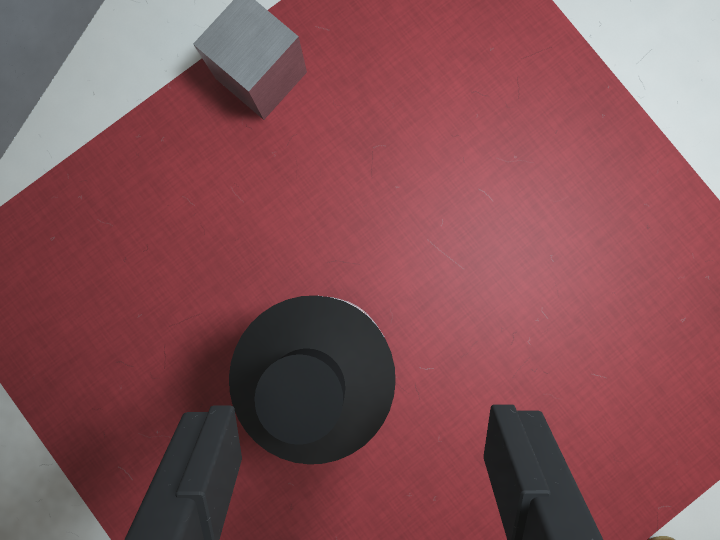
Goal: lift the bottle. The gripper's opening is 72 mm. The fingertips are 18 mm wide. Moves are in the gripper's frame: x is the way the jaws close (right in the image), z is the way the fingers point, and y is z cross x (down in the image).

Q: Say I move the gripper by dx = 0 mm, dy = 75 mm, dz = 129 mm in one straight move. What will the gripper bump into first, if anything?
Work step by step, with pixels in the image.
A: Path of the gripper's tip: (362, 432) to (362, 365)
Height above the table: 148 mm to -1 mm
After 37 mm, a finger hits the bottle at (264, 419).
Answer: The bottle
